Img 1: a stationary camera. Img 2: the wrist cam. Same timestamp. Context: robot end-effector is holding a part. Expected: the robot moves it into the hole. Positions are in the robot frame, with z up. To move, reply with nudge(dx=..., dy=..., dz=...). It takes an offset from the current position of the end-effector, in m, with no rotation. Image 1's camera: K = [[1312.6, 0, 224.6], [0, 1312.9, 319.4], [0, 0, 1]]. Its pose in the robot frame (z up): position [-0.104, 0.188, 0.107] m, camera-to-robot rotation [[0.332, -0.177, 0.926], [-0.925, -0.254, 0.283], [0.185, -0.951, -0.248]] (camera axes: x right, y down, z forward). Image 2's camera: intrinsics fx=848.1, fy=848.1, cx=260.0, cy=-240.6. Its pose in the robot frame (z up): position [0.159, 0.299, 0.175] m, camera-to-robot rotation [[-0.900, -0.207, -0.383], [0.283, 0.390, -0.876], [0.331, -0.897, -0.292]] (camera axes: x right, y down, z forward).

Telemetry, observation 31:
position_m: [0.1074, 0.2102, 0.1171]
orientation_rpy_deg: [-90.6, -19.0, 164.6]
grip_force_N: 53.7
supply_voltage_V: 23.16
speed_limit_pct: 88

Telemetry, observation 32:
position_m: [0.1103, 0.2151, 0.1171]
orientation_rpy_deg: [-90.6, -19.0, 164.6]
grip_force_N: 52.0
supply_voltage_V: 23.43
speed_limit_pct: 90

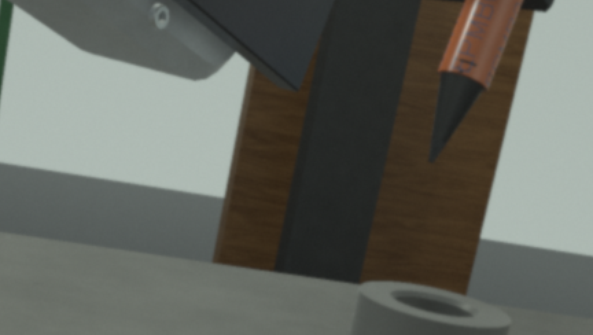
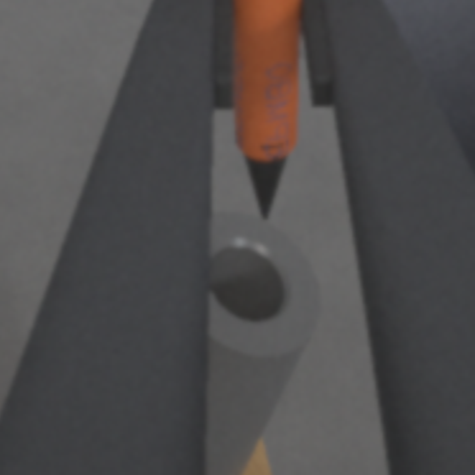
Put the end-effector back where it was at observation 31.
nudge(dx=-0.0029, dy=-0.0049, dz=0.0000)
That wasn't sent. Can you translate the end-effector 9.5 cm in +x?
nudge(dx=0.0950, dy=0.0000, dz=0.0000)
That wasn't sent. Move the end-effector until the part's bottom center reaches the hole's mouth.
nudge(dx=-0.0067, dy=-0.0066, dz=-0.0202)
